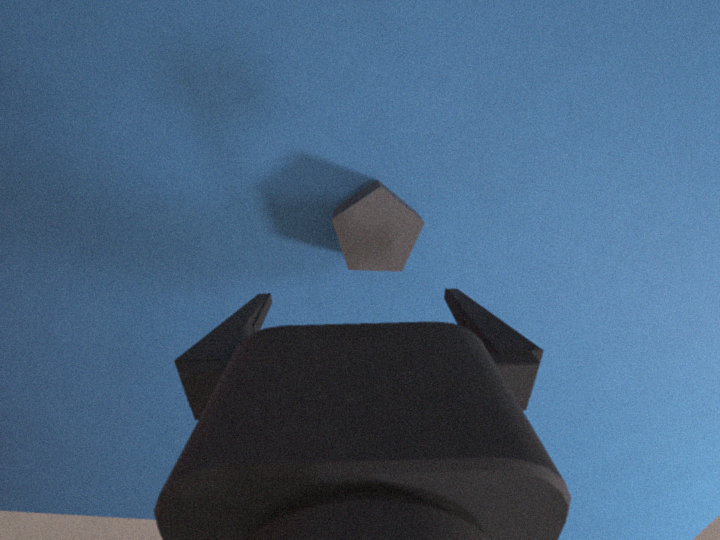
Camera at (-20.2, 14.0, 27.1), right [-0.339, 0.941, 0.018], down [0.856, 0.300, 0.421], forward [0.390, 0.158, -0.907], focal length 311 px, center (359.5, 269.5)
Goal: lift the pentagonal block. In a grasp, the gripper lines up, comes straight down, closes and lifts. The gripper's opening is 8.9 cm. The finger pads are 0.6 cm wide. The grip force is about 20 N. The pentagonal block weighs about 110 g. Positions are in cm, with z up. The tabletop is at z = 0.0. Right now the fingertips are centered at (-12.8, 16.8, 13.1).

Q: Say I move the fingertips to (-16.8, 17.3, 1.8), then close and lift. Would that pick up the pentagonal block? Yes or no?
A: No

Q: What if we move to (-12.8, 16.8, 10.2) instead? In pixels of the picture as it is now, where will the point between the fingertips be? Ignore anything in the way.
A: (357, 271)

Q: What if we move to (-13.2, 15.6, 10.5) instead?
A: (339, 261)
